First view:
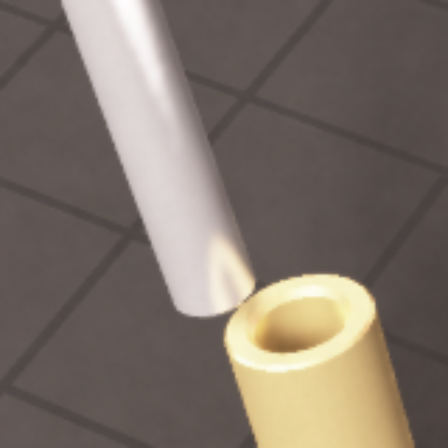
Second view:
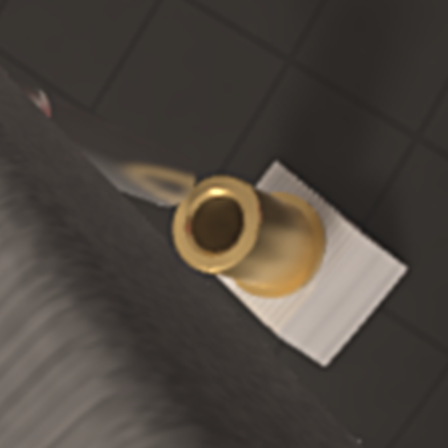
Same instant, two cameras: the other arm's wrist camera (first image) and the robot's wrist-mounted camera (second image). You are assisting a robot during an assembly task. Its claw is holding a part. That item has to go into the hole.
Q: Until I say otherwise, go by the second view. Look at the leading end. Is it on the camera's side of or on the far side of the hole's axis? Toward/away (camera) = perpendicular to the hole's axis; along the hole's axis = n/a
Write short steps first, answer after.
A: The second view: leading end at [174, 180], hole at [215, 222]
The first view: leading end at [216, 296], hole at [298, 319]
Let g be the gap along the axis, d the offset away from the second view's camera, and s the offset downward in the second view
s ≈ -4.2 mm
In the second view it looks 10.3 mm out along the axis: 0.45 g + 0.89 d + 0.02 s = 10.3
In the first view it looks 5.3 mm out along the axis: 0.82 g + 0.26 d - 0.51 s = 5.3
Solving: g = 0.2 mm, d = 11.6 mm
Answer: far side

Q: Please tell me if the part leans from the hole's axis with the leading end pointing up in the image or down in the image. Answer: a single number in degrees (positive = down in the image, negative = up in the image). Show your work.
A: Leading end at [174, 180]
30 mm back along its center line: [88, 146]
If it were straight, that would be at [93, 144]
The difference has a component of 3.4 px down in the image
At about 6.14 px/mm, that's 3.4 / 6.14 = 0.6 mm
Its tail end leans asin(0.6 / 30) = 1° that way, so its leading end points up in the image
Answer: -1
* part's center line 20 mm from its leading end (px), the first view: [166, 156]
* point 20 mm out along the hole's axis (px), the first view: [255, 175]
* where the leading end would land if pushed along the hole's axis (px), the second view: [174, 180]
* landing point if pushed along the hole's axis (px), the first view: [217, 297]

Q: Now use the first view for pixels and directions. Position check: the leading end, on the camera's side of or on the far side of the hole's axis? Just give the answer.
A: far side
